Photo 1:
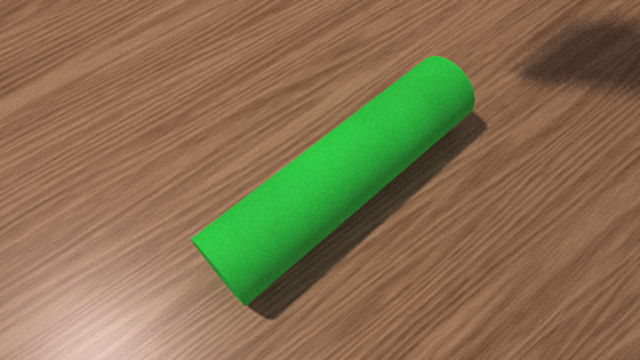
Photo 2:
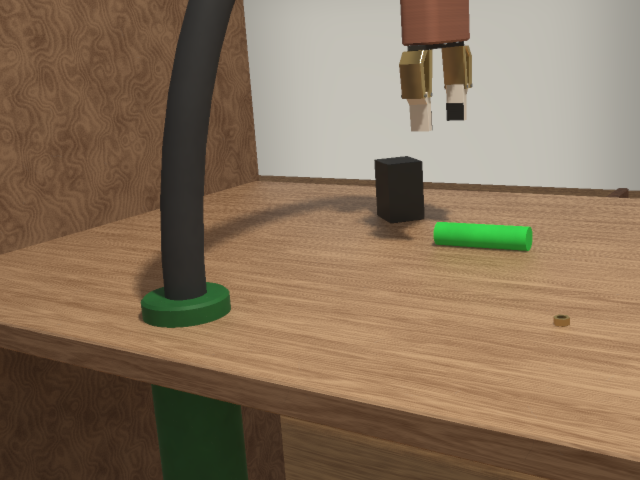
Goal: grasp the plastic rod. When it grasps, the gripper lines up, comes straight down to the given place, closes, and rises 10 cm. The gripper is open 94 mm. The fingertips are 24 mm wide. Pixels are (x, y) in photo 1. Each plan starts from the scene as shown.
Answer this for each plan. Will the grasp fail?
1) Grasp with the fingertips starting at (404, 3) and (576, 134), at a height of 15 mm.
Yes
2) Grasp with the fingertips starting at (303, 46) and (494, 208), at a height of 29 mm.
Yes
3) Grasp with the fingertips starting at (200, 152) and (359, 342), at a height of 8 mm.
No
